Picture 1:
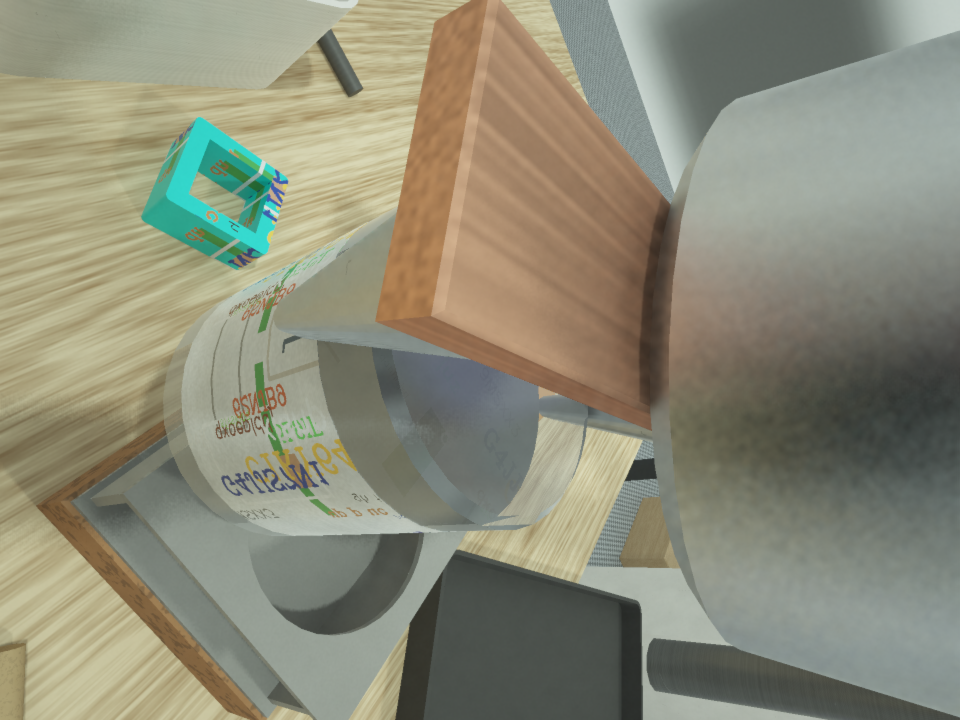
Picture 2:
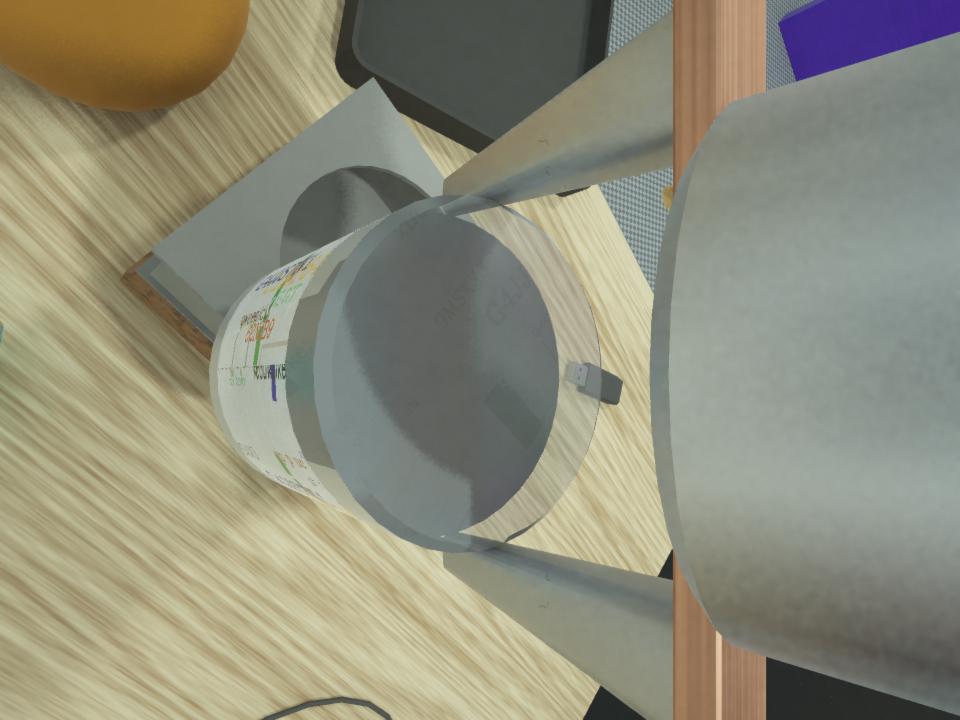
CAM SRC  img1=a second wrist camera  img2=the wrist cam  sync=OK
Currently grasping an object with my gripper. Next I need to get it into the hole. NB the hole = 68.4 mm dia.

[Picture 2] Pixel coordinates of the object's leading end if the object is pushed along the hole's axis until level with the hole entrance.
(309, 375)
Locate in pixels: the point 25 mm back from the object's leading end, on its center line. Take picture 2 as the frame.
(371, 375)
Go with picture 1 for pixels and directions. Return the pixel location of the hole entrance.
(349, 517)
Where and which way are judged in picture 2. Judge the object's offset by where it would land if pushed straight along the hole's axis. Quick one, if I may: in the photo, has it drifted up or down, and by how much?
Down, 28.9 mm
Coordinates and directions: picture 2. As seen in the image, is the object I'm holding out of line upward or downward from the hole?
downward
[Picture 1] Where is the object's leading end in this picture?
(288, 410)
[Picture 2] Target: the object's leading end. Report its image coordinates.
(331, 375)
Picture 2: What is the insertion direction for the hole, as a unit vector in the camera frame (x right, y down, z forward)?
[-0.61, 0.00, 0.79]
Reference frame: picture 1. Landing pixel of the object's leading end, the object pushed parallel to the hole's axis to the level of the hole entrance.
(254, 419)
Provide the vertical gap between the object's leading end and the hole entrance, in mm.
17.0
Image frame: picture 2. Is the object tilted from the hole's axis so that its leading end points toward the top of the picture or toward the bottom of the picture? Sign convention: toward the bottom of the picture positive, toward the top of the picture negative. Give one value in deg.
0
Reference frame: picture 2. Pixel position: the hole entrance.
(382, 269)
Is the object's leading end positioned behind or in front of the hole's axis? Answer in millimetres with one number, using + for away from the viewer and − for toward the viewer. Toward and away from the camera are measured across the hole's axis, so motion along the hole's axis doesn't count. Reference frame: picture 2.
-32.8
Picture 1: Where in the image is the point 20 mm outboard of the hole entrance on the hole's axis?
(392, 514)
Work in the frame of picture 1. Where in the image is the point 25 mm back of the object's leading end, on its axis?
(348, 394)
